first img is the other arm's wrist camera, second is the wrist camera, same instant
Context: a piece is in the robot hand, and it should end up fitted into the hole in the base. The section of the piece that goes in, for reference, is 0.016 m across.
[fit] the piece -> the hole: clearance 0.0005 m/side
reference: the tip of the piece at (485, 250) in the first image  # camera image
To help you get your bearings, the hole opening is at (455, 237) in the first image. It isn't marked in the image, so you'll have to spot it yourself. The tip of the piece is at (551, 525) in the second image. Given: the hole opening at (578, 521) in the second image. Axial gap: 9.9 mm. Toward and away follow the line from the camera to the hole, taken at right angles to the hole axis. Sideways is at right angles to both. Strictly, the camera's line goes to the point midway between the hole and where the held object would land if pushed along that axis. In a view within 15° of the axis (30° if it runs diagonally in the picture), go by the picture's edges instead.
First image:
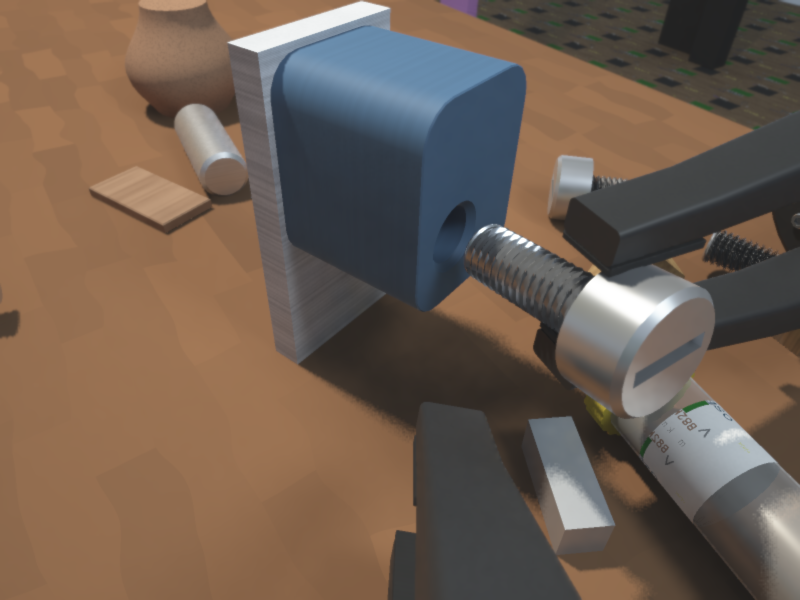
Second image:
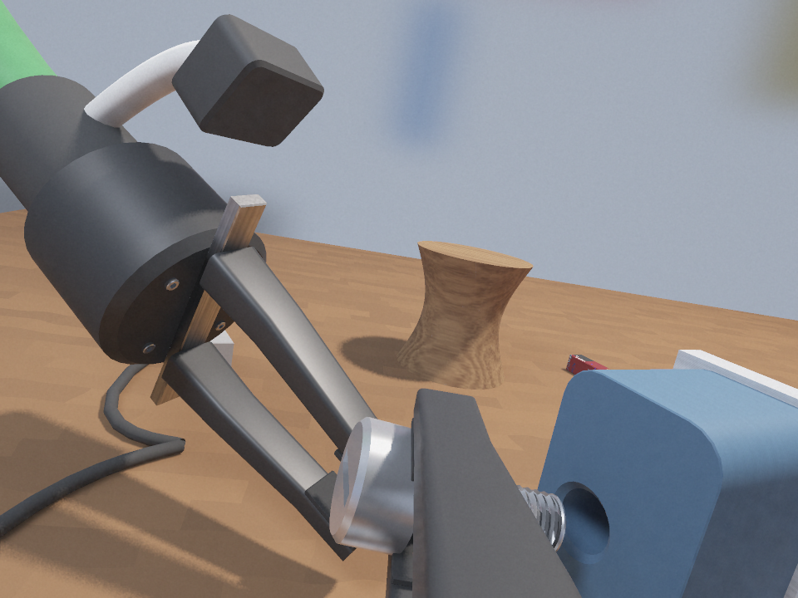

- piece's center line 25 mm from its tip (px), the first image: (553, 290)
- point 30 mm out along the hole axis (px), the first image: (554, 280)
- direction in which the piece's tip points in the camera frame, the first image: [-0.54, -0.44, 0.72]
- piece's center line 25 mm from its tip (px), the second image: (464, 504)
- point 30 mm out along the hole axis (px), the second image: (490, 538)
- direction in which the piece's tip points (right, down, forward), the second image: [0.94, 0.29, 0.18]
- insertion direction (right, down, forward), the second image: [0.88, 0.06, 0.46]
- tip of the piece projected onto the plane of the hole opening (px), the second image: (578, 520)
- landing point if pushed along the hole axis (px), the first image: (454, 237)

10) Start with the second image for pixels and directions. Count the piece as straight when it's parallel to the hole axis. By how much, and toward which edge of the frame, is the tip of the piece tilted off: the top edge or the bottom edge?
20° toward the bottom edge

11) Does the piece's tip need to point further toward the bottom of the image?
No

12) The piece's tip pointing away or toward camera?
toward

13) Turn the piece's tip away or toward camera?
away
